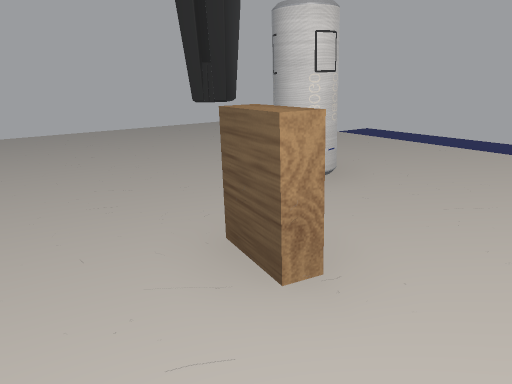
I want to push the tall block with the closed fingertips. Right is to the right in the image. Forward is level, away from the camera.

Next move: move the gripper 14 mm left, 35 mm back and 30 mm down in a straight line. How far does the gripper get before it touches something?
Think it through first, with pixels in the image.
Path of the gripper's tip: [214, 101] to [175, 184]
Height above the table: 68 mm to 38 mm
After 4 mm, a finger hits the tall block at [220, 106].
Answer: About 4 mm
